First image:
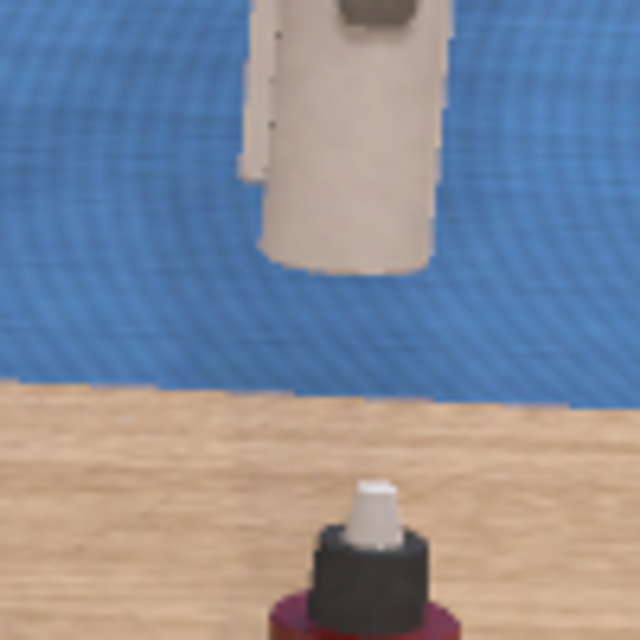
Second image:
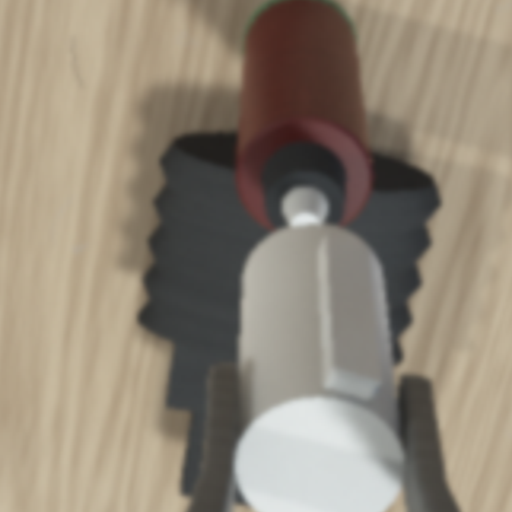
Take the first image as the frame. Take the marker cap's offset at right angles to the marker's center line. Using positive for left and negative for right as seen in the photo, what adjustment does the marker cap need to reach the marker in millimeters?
-5.0 mm
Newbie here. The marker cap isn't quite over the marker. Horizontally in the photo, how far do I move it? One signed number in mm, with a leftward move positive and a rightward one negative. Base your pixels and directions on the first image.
-5.0 mm
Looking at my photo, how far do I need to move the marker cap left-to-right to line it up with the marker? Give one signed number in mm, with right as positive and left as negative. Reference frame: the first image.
+5.0 mm
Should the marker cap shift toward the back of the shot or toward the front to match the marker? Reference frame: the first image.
Toward the back
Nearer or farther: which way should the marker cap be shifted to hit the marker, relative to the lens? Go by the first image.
Farther
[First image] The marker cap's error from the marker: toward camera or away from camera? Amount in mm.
Toward camera, 1.2 mm.
